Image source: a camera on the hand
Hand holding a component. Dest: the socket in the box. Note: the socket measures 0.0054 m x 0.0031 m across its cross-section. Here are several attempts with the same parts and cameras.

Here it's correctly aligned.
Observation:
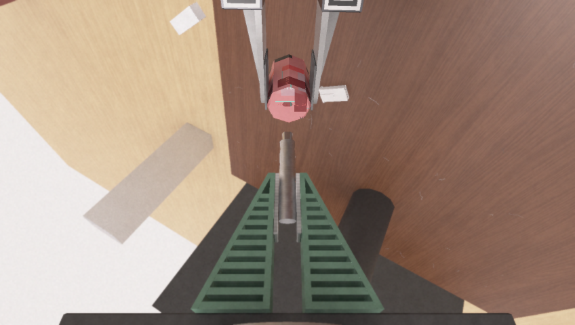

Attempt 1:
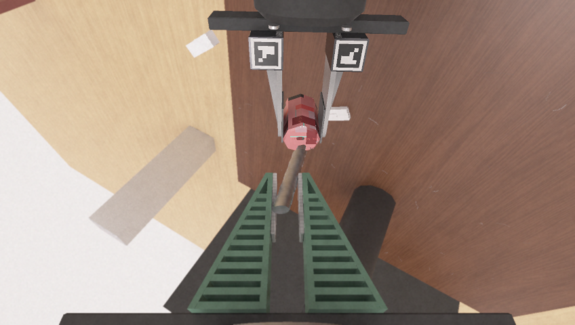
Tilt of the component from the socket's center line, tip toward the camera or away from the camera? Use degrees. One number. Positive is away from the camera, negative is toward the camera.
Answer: 18
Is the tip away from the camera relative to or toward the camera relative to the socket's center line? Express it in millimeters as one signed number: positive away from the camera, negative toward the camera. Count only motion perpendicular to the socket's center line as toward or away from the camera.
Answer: -24.5
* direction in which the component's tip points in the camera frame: [0.20, -0.53, 0.82]

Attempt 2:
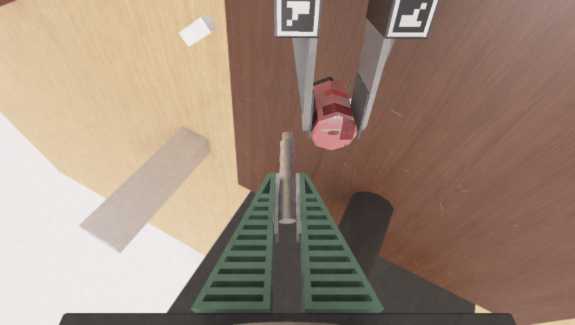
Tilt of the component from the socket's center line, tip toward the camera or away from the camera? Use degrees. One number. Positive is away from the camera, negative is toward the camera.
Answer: 0
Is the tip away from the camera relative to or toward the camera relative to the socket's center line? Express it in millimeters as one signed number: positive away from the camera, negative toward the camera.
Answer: -5.1
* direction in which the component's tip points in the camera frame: [0.00, -0.77, 0.63]

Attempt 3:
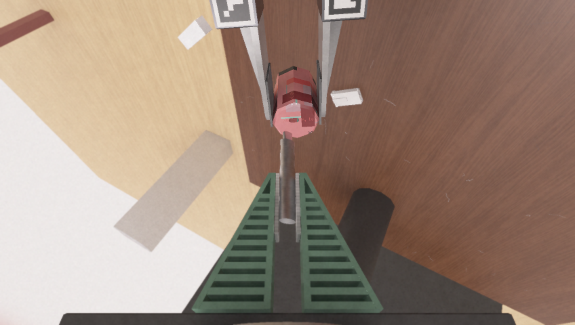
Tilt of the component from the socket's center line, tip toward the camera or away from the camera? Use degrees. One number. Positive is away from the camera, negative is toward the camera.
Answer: 0
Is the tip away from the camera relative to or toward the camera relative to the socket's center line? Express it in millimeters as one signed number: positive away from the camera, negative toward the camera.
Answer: 0.3
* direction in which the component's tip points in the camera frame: [0.00, -0.77, 0.63]

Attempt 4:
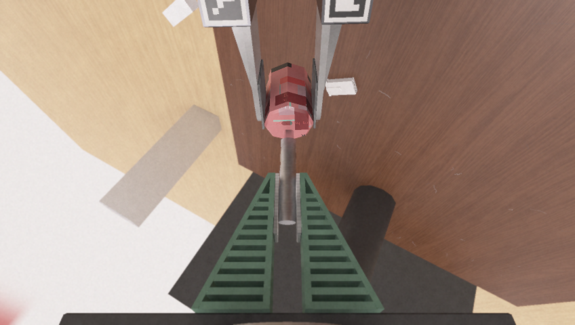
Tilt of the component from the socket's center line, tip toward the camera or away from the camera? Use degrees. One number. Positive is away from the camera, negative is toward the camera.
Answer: 2
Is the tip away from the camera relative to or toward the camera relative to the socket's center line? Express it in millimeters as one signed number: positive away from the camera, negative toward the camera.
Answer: 2.8
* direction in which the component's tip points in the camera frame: [0.02, -0.81, 0.59]

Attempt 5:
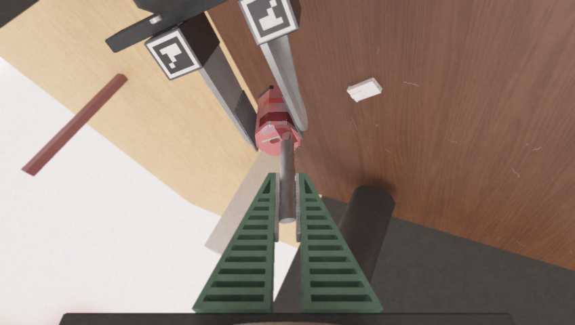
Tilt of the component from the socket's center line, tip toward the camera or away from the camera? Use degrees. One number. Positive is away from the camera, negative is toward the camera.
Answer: 1
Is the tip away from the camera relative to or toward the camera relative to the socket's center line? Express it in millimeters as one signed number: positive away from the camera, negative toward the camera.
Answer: -5.3
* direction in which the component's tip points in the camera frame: [0.00, -0.77, 0.64]

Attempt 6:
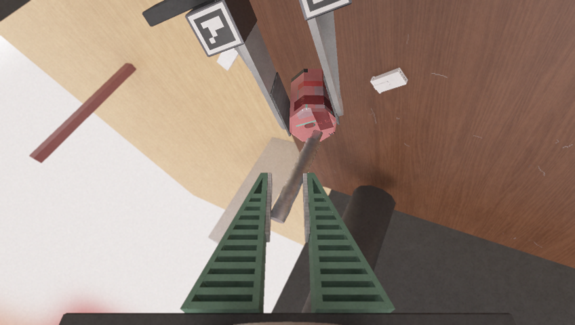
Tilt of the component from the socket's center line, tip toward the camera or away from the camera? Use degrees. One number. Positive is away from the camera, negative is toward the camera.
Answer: -5
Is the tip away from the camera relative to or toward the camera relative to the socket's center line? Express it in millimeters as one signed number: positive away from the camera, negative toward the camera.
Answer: 0.0
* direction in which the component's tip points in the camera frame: [0.40, -0.78, 0.47]

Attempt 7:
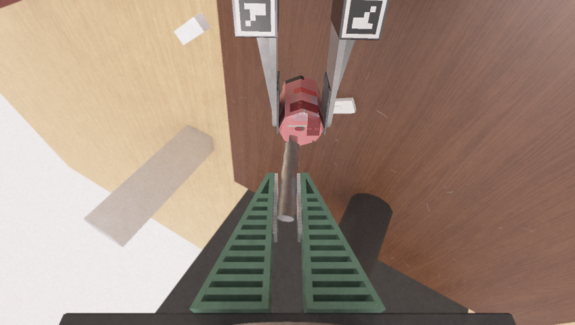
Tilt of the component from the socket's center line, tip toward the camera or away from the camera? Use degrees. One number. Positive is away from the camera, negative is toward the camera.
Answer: 5
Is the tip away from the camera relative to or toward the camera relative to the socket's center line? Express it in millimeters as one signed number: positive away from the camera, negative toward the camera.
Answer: -3.0
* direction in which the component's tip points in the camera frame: [0.08, -0.71, 0.70]
